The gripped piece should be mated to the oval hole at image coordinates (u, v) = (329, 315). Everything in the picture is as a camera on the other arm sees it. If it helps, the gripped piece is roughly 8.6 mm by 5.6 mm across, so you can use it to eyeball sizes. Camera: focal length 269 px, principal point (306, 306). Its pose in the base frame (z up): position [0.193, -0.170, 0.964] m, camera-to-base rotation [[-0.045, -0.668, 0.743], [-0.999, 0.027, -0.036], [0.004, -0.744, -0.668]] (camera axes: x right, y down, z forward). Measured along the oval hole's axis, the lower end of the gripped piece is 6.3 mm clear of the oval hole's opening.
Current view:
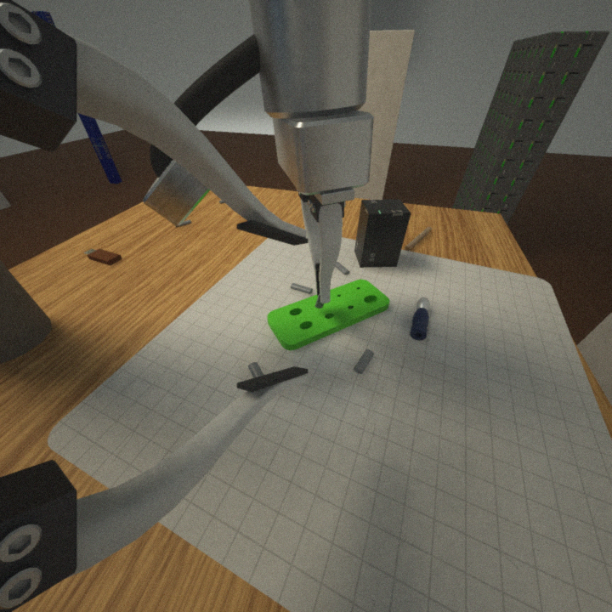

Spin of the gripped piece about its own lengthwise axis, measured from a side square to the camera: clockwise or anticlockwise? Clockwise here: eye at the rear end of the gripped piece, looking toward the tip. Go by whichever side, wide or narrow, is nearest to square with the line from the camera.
Anticlockwise

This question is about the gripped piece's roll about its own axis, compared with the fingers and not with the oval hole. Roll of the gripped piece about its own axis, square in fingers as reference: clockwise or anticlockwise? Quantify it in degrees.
Hard to tell from this view: probably between 12° clockwise and 27° anticlockwise. A closer look or another angle would help.

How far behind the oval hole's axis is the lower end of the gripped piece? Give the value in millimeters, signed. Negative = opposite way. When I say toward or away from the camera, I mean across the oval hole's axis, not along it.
5.4

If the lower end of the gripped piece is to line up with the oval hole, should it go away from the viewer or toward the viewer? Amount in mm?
Toward, 5.4 mm

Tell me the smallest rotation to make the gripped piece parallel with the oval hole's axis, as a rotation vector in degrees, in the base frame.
[-12, 3, 0]

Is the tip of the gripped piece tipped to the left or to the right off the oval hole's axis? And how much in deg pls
Hard to tell from this view: probably between 29° left and 8° right. A closer look or another angle would help.

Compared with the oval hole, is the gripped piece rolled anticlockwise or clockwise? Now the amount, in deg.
Unclear from this view: probably between 35° clockwise and 5° anticlockwise. A closer look or another angle would help.

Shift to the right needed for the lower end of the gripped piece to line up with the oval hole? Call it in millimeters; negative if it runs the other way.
11.0

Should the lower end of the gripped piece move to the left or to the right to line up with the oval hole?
Right

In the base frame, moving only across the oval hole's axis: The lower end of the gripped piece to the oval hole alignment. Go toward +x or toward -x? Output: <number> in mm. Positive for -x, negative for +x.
6.9

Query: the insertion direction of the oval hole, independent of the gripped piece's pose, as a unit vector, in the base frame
[0.00, 0.00, -1.00]

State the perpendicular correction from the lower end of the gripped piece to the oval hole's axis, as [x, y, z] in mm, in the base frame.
[-6.9, -10.1, 0.0]

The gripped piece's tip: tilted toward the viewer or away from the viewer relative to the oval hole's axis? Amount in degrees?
Hard to tell from this view: probably between 19° toward and 19° away. I'd look again from closer, or from another side.
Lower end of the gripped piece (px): (318, 306)
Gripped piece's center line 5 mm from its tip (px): (320, 303)
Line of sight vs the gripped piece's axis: 47°
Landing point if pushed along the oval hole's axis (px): (318, 311)
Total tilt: 12°
